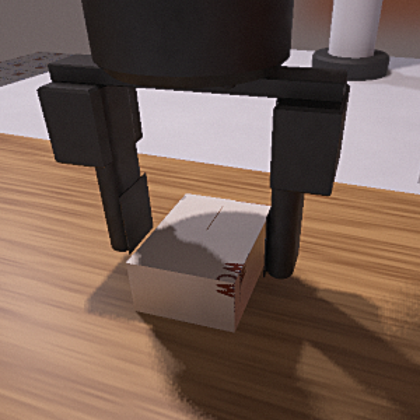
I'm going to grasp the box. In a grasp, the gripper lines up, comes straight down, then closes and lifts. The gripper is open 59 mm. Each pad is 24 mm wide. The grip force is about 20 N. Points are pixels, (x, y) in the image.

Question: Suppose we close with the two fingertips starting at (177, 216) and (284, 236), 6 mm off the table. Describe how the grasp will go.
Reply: It's held firmly, and lifts cleanly.
